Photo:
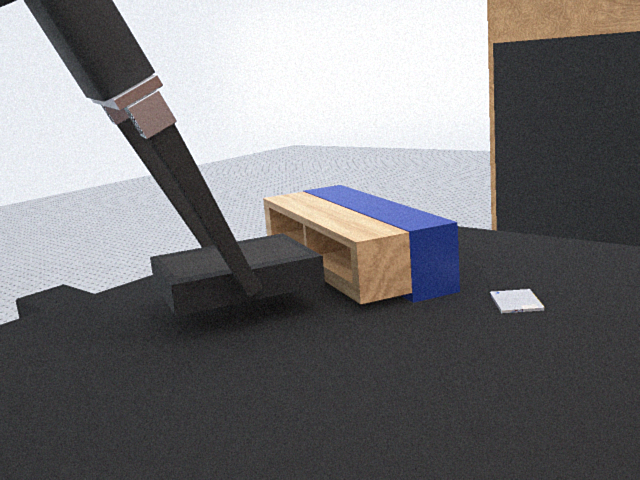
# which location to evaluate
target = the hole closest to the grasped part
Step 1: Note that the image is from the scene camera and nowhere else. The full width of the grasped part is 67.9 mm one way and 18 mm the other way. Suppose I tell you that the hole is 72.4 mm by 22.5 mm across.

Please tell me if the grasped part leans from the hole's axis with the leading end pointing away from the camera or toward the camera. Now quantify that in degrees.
0°
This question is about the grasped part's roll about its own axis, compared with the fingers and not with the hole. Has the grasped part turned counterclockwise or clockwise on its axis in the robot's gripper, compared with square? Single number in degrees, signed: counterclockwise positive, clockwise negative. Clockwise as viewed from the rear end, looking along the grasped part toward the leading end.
0
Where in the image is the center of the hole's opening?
(327, 252)
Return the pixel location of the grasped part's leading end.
(303, 257)
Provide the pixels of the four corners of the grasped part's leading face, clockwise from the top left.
(283, 233), (322, 256), (325, 283), (286, 258)
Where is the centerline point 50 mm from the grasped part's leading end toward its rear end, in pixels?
(226, 272)
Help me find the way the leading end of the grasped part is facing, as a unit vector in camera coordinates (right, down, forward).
[0.92, -0.17, 0.36]
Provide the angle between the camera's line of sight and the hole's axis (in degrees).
69°
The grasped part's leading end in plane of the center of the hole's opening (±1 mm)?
no
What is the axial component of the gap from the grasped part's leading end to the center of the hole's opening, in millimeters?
16.7 mm
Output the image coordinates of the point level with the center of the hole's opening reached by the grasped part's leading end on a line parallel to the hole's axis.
(327, 252)
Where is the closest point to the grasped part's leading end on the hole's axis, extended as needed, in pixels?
(303, 257)
